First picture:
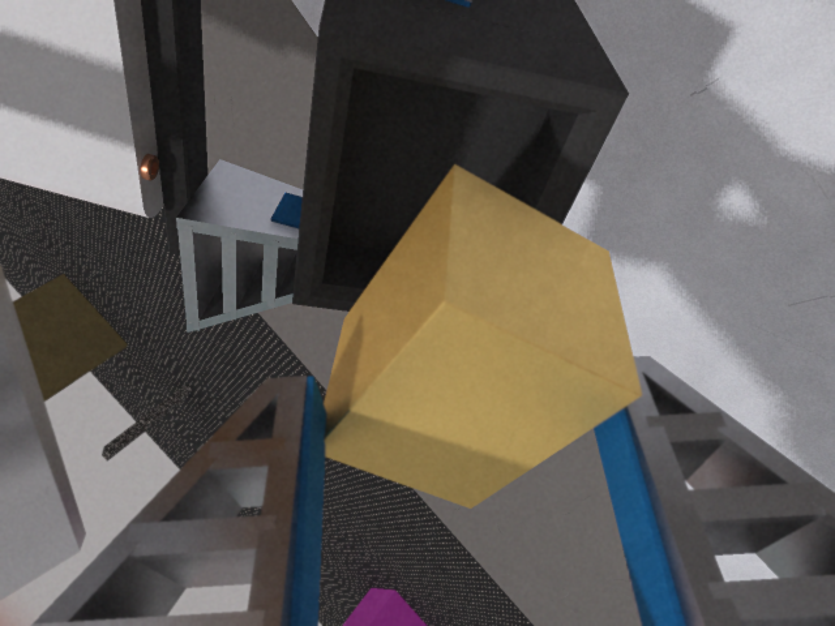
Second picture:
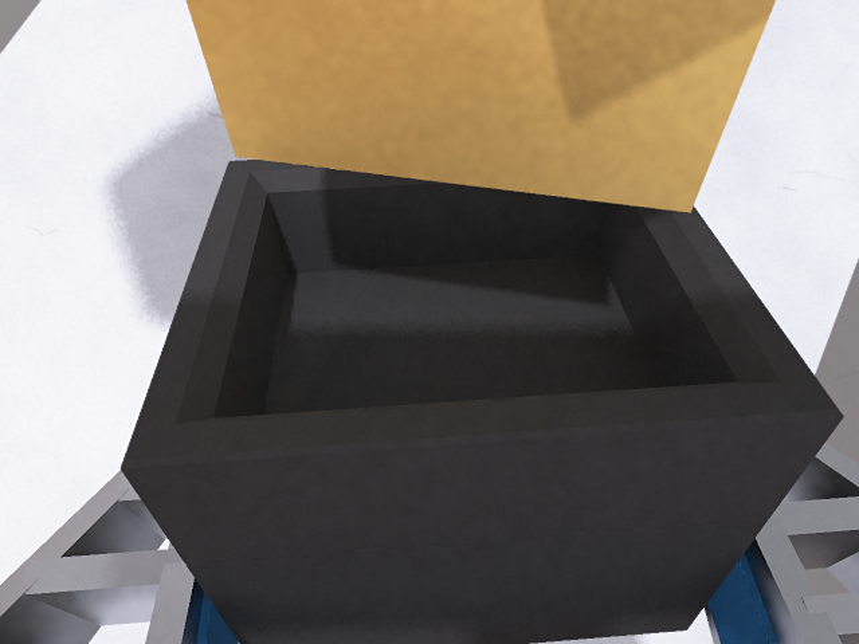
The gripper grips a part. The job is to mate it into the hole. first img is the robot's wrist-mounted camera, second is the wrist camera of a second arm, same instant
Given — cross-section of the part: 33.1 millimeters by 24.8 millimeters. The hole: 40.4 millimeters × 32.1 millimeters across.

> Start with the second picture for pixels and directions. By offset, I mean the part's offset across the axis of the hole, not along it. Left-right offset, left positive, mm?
-2 mm

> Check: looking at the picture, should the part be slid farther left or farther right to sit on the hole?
Farther left

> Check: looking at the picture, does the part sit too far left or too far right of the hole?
Too far right

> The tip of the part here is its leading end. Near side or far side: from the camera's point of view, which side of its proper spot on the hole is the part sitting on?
Far side

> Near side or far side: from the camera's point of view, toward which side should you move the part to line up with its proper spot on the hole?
Near side

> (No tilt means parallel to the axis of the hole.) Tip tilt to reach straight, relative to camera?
7° toward the camera.

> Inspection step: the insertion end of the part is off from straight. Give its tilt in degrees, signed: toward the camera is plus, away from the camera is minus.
-7°

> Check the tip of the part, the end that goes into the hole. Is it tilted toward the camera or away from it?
Away from it

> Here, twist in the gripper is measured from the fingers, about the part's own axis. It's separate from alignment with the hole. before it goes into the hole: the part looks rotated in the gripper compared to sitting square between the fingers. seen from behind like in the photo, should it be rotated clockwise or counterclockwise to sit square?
counterclockwise

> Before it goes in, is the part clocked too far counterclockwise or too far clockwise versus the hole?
clockwise

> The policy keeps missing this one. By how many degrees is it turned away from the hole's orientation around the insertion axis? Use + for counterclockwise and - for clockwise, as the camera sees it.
-17°

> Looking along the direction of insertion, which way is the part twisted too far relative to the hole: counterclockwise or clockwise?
clockwise
